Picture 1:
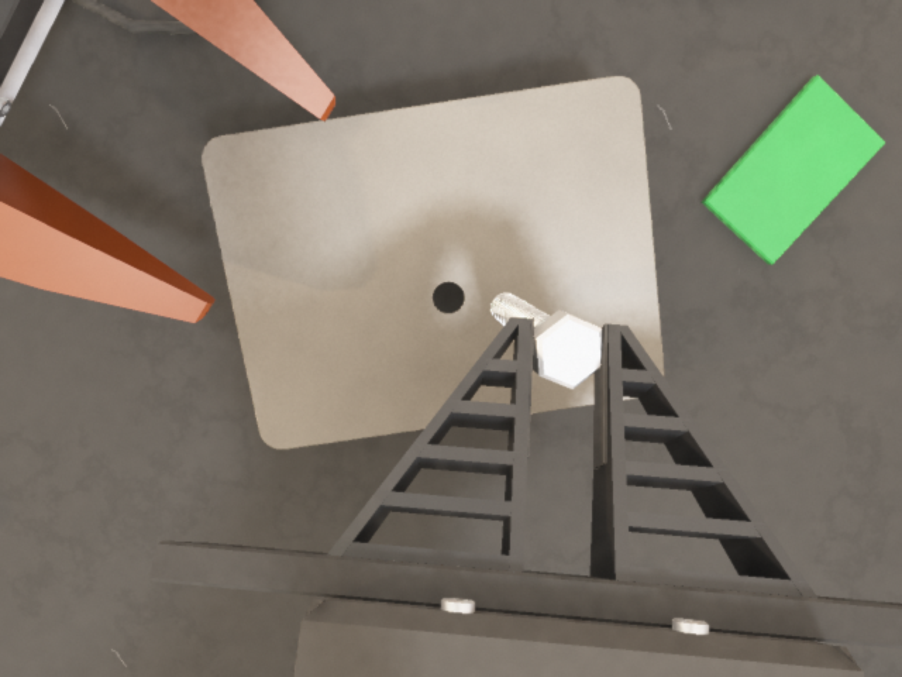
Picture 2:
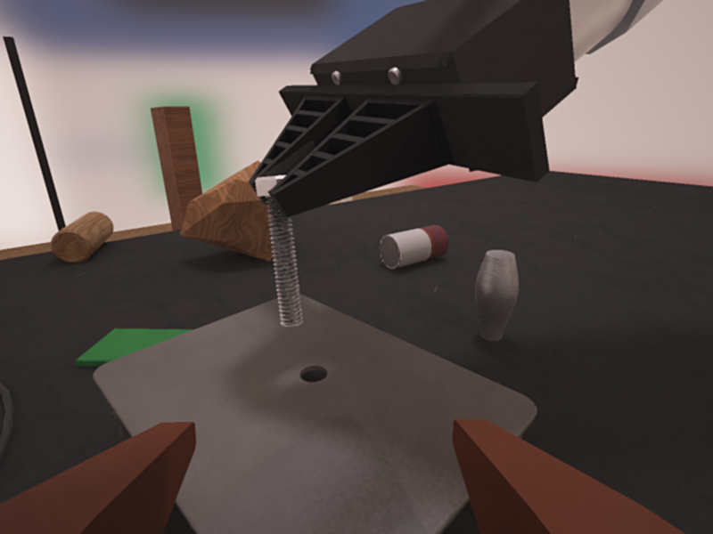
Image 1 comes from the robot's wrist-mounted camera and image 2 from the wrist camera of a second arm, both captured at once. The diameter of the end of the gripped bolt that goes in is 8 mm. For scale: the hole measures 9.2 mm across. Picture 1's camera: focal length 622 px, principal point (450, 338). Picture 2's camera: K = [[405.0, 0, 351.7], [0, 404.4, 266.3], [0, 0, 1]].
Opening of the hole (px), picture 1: (448, 297)
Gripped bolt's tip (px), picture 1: (504, 307)
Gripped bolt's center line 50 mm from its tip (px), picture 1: (571, 353)
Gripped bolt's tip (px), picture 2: (292, 323)
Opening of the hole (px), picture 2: (313, 373)
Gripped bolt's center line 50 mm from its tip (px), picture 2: (274, 177)
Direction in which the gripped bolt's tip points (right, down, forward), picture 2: [0.08, 0.97, 0.22]
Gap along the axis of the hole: 12.3 mm
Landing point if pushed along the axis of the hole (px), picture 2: (294, 353)
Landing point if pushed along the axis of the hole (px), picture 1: (500, 301)

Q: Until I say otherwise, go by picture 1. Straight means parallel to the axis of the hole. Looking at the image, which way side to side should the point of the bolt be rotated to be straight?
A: Right

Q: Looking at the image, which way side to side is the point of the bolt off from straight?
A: Left

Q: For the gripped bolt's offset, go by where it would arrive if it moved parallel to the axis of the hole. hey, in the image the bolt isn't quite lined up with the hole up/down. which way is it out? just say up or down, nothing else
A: down

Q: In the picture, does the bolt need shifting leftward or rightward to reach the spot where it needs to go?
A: It needs shifting leftward.

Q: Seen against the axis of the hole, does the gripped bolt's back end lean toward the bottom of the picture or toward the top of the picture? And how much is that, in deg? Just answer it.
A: Down, 2°

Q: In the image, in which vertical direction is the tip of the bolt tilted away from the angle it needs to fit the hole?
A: Up
